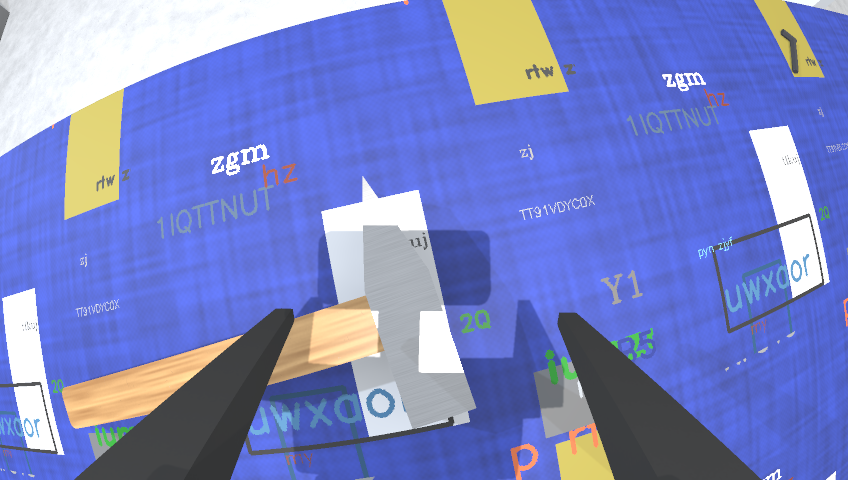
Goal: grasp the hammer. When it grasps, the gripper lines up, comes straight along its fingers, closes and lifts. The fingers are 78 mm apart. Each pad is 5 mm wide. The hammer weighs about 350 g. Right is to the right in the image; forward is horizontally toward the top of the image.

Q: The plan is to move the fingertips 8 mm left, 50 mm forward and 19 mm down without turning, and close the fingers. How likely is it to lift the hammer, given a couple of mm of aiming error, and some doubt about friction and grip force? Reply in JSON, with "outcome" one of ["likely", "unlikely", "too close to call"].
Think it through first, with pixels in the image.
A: Open fingertips: (294, 170) and (512, 172)
Their height above the table: 29 mm
Way in: clear.
Between the pads: nothing. They close 10 mm to the side of it.
Answer: {"outcome": "unlikely"}

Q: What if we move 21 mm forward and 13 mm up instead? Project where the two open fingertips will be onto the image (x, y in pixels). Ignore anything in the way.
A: (280, 237) and (571, 241)

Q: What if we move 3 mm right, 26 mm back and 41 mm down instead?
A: (334, 377) and (533, 379)

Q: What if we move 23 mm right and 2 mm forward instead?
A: (369, 309) and (625, 308)

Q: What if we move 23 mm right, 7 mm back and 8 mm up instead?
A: (365, 343) and (638, 338)

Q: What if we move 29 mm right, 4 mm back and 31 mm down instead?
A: (399, 326) and (604, 323)

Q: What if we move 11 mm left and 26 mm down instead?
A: (287, 311) and (505, 316)
